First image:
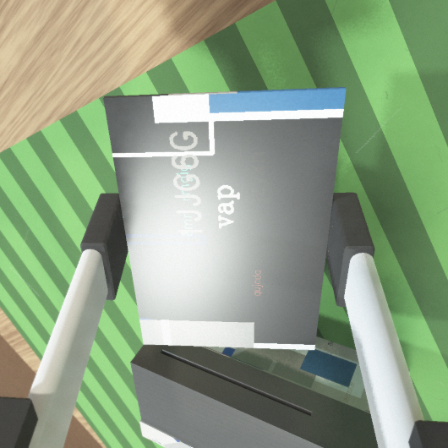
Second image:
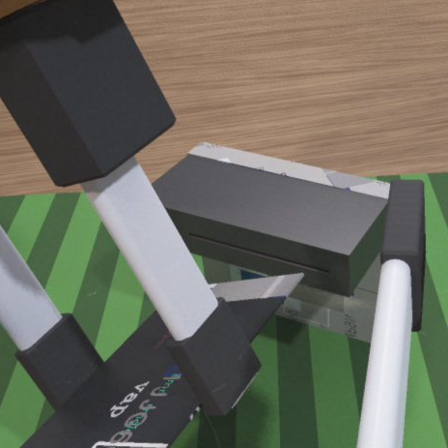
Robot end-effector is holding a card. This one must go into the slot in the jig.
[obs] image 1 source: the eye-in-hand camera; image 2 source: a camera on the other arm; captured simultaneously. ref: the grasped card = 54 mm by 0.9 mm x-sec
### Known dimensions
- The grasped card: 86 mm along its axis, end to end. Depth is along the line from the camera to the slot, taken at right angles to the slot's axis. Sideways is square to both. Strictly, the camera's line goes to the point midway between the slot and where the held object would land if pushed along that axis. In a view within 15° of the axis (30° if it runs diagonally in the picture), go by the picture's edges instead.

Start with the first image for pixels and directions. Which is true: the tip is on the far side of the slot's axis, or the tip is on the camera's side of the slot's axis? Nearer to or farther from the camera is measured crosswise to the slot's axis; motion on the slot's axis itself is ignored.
far side
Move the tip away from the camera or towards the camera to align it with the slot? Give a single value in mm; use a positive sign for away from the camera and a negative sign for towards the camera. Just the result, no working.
-1.5
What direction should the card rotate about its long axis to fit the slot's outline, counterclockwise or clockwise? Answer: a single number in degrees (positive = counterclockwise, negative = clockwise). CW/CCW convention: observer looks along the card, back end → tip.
-24
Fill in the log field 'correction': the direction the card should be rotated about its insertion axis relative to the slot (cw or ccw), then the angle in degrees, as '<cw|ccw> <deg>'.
cw 24
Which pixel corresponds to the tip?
(227, 346)
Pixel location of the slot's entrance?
(231, 380)
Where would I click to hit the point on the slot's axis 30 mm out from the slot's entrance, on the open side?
(229, 317)
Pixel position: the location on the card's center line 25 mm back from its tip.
(225, 289)
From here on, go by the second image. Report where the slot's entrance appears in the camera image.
(256, 252)
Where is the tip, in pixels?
(237, 281)
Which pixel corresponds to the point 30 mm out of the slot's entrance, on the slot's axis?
(208, 305)
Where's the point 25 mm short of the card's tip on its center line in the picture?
(194, 330)
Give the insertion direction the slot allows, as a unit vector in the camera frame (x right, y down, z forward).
[0.40, -0.51, 0.76]
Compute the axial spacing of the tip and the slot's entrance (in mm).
15.3
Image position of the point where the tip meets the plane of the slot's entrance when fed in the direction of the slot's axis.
(260, 255)
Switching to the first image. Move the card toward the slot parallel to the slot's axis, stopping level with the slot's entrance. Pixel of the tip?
(227, 376)
